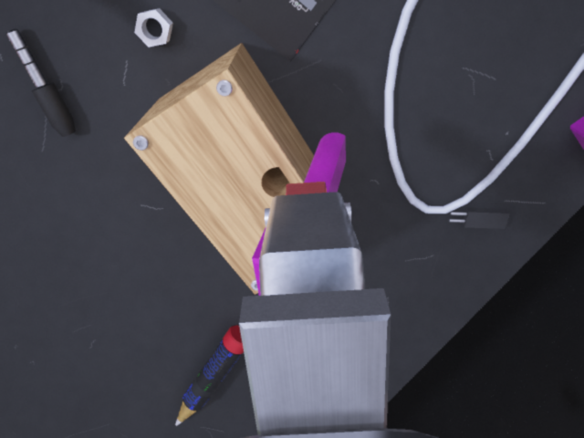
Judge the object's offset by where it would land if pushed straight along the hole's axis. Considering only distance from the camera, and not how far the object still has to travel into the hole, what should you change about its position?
Move it farther from the camera
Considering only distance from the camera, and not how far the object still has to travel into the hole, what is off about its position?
It is too close to the camera
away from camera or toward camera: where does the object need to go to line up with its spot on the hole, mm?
away from camera, 17.0 mm
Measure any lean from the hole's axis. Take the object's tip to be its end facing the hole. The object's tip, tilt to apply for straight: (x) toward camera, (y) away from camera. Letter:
y
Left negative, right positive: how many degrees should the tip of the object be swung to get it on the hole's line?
-14°
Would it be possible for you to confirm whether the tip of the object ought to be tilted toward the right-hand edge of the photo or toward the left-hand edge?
It ought to be tilted toward the left-hand edge.
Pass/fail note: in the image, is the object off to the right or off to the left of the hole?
Off to the right
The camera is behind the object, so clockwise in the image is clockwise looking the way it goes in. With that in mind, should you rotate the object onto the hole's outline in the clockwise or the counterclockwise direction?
Rotate it in the counterclockwise direction.
